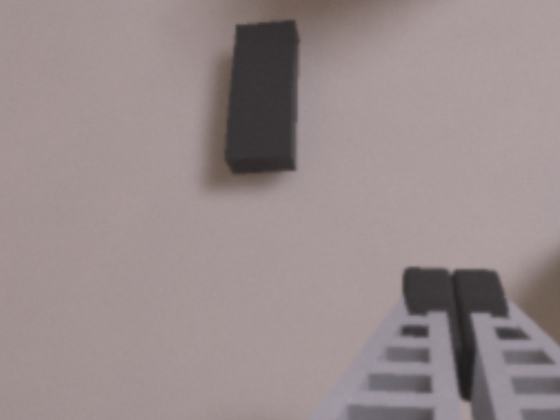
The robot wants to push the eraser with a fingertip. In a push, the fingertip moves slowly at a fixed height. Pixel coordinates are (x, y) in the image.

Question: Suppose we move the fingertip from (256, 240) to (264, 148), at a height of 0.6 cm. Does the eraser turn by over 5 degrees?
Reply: No.
